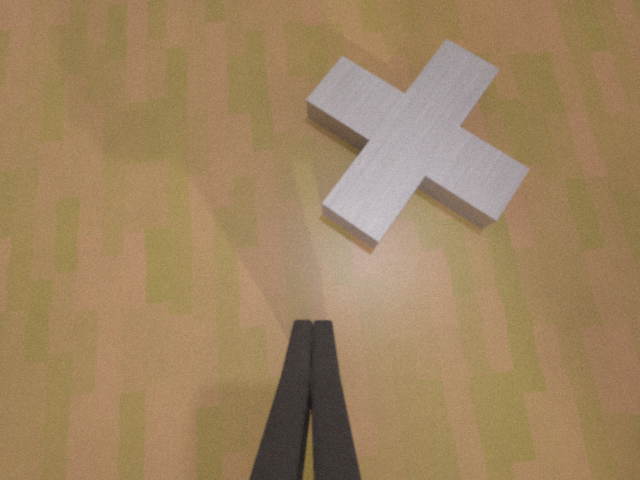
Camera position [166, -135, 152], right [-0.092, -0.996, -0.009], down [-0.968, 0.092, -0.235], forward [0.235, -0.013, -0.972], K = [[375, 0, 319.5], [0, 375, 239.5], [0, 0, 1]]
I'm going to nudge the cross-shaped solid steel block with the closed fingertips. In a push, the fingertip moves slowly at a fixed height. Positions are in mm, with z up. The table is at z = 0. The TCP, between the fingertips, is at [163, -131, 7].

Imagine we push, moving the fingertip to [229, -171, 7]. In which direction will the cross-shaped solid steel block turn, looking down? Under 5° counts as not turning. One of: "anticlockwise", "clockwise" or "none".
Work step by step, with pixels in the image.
The push goes from [313, 340] to [396, 168].
In the image, it goes mostly up.
The center of mass is at [411, 141].
The push's line passes through the center of mass.
Pushing up, through the center of mass, slides it with almost no turn.
Answer: none
